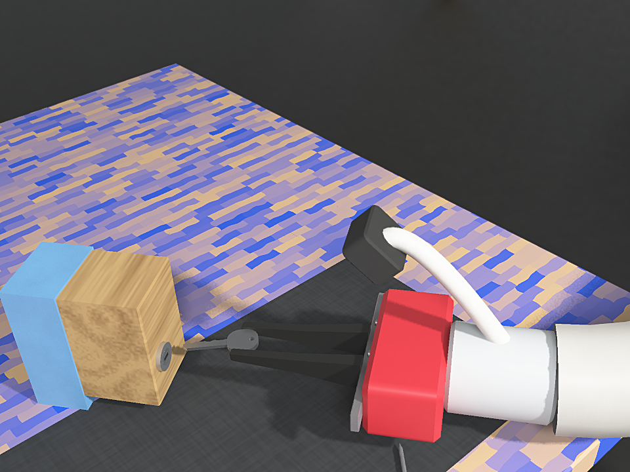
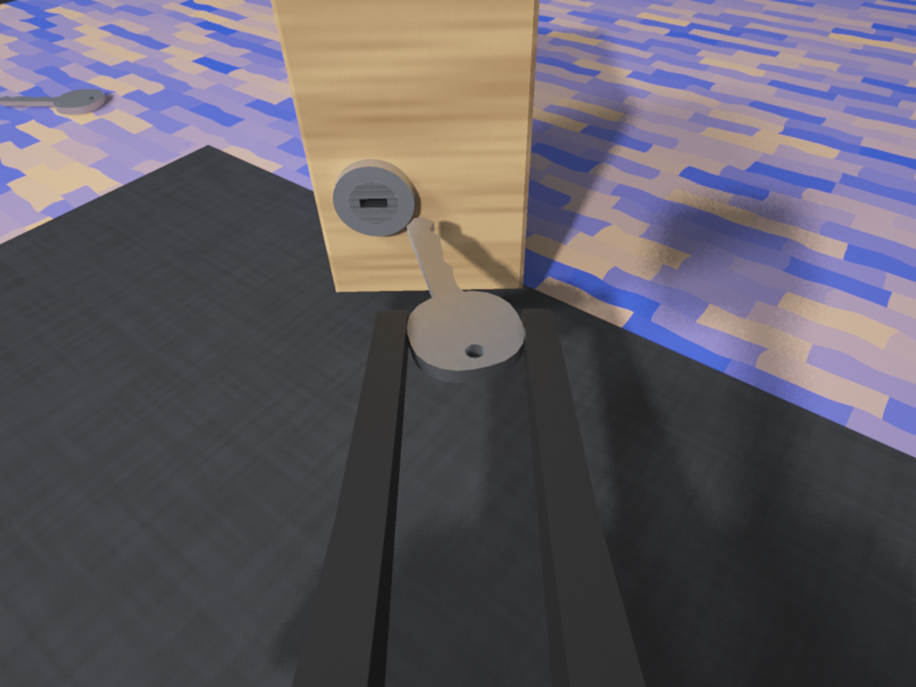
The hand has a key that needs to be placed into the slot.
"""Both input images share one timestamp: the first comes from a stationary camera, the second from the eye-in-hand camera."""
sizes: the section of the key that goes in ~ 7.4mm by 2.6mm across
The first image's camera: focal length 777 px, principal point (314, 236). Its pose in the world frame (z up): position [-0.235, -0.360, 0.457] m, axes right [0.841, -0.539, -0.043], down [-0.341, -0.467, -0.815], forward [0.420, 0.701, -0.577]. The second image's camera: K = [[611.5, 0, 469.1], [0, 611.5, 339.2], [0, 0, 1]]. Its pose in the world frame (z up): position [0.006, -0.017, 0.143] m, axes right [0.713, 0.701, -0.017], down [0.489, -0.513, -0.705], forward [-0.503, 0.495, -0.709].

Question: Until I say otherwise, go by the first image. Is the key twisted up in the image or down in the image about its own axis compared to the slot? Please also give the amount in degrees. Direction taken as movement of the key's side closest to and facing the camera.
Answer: 1 degree up

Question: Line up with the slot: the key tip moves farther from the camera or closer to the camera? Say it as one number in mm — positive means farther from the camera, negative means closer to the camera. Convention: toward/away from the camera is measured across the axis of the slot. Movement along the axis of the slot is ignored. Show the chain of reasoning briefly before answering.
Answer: The first image: tip at (183, 346), slot at (166, 356)
The second image: tip at (418, 221), slot at (373, 203)
Let g be the gap along the axis, d the offset away from the first image's camera, and s the offset downward in the first image
s ≈ -9.0 mm
In the first image it looks 11.6 mm out along the axis: 0.93 g + 0.36 d = 11.6
In the second image it looks 12.4 mm across the axis (right is positive): 0.87 d - 0.5 s = 12.4
Solving: g = 9.0 mm, d = 9.1 mm
=> -9.1

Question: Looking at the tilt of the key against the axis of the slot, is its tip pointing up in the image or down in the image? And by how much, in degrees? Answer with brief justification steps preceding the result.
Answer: Tip at (183, 346)
50 mm back along its center line: (248, 340)
If it were straight, that would be at (246, 354)
The difference has a component of 14.0 px up in the image
At about 1.34 px/mm, that's 14.0 / 1.34 = 10.4 mm
Its rear end leans asin(10.4 / 50) = 12° that way, so its tip points down in the image
=> 12 degrees down

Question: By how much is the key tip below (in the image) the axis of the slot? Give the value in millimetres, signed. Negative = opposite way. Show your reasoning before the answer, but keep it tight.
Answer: Tip at (183, 346), slot at (166, 356)
Gap along the axis ≈ 9.0 mm
Pushed straight in, it lands at (172, 345)
Its miss has a component of 12.0 px up in the image
Scale that way ≈ 1.34 px/mm
Offset = 12.0 / 1.34 = 9.0 mm
=> -9.0

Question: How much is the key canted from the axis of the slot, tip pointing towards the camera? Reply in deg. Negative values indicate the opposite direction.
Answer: 10

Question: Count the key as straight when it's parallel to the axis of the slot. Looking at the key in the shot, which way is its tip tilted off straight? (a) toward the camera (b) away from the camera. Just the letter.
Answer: a

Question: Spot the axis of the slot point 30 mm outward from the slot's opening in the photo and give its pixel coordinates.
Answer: (204, 361)

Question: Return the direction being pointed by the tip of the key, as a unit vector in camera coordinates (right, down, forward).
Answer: [-1.00, 0.09, -0.01]

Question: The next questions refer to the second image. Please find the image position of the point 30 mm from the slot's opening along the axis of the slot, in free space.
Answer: (361, 272)

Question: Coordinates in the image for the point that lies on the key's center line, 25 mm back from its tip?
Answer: (441, 277)

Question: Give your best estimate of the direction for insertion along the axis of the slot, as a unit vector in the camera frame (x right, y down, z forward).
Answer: [-0.01, -0.71, 0.71]

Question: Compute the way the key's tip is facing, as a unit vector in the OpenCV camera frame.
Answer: [-0.27, -0.66, 0.70]

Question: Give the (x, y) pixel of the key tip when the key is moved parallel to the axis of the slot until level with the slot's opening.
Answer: (420, 203)

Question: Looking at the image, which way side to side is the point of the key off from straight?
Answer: Left

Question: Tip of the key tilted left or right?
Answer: Left
